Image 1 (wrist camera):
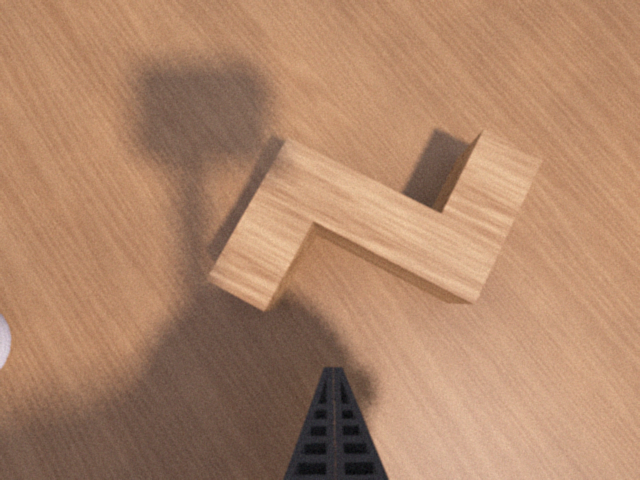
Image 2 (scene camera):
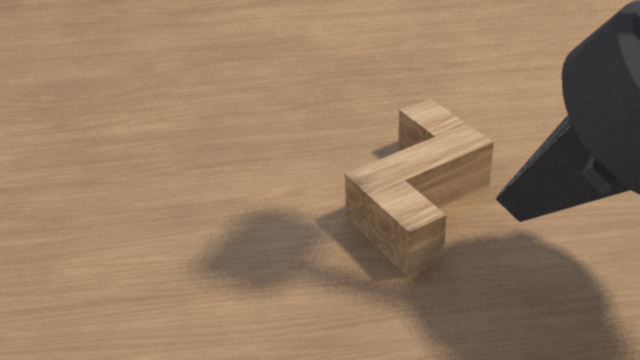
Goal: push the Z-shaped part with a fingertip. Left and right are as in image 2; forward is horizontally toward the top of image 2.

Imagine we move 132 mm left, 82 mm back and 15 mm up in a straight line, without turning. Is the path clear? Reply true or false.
true
